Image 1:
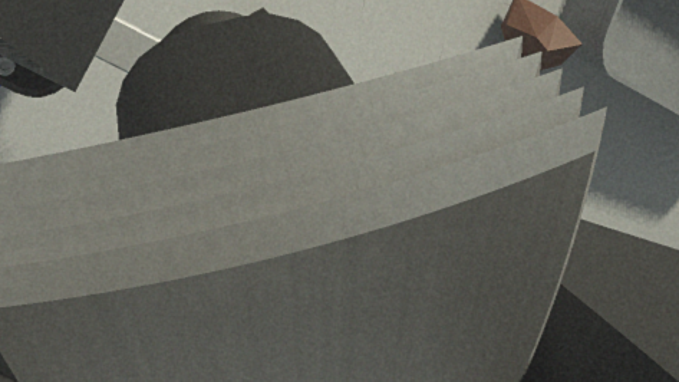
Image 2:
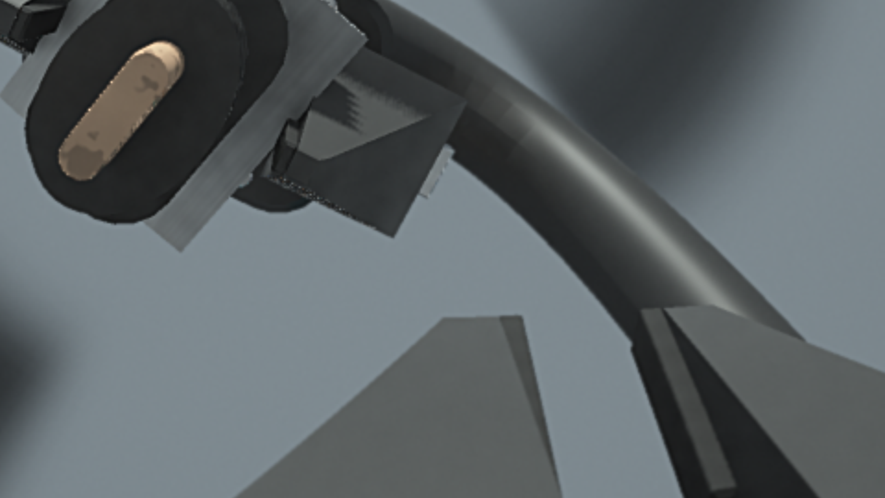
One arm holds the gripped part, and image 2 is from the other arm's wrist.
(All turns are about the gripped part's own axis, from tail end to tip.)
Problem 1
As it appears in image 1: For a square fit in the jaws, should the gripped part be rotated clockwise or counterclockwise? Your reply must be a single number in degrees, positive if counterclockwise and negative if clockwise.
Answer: -14
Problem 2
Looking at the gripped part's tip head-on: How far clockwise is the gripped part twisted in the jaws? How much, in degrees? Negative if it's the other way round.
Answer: 14
